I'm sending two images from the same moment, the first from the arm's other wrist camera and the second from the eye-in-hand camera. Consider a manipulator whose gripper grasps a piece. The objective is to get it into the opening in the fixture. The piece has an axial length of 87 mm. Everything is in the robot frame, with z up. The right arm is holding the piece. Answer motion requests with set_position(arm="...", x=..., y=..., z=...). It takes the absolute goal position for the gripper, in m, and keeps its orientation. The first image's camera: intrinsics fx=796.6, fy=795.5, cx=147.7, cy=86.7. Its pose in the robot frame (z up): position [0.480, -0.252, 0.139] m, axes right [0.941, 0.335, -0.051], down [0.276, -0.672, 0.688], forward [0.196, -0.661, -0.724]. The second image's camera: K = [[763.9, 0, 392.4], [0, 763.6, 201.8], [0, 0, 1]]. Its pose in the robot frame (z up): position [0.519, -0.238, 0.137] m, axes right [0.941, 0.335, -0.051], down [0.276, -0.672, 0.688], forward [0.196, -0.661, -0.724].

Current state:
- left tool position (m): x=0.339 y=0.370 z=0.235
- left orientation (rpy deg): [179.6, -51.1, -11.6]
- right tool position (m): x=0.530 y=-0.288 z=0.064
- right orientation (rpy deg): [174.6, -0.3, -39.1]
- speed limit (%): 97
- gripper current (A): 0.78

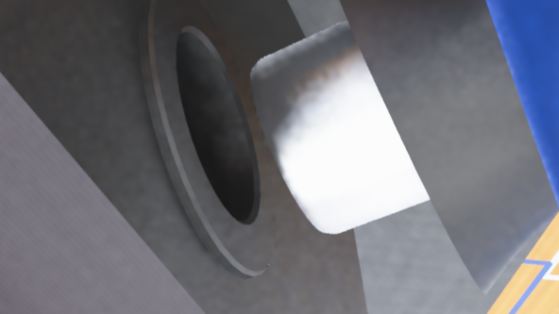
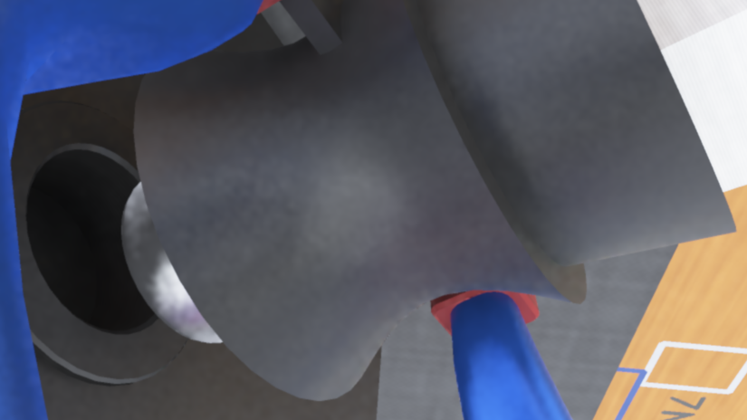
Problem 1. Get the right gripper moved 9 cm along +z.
set_position(arm="right", x=0.530, y=-0.288, z=0.154)
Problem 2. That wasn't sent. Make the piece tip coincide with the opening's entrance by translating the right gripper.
set_position(arm="right", x=0.521, y=-0.287, z=0.064)
